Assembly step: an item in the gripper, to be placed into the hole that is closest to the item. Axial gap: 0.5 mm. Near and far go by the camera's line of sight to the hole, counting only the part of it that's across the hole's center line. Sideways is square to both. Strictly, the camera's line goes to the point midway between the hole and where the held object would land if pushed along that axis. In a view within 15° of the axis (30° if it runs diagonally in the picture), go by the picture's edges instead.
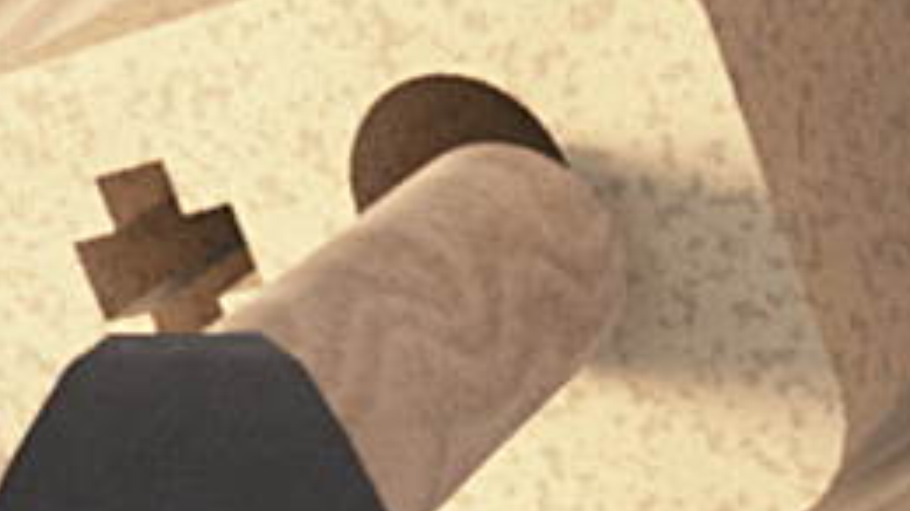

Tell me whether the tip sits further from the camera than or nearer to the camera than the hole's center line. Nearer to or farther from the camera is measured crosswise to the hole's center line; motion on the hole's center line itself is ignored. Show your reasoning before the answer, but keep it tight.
Tip at (517, 255), hole at (460, 193)
Gap along the axis ≈ 0.5 mm
Pushed straight in, it lands at (520, 252)
Its miss has a component of 7.6 px nearer to the camera
Scale that way ≈ 10.45 px/mm
Offset = 7.6 / 10.45 = 0.7 mm
=> nearer

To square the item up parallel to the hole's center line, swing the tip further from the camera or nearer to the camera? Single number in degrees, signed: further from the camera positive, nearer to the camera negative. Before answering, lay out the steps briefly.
If it were straight, the item would be seen about 34° from end-on
It's seen about 32° from end-on
Its tail end leans 34 - 32 = 2° nearer to the camera, so its tip points further from the camera
=> -2

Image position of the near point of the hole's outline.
(543, 123)

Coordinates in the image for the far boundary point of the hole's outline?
(382, 258)

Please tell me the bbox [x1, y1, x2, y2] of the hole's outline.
[348, 73, 577, 309]

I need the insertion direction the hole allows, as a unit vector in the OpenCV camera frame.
[0.53, -0.38, 0.76]

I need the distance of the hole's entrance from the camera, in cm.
21.1 cm

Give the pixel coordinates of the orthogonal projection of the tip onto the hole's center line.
(457, 195)

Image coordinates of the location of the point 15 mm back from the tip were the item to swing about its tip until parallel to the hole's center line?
(431, 329)
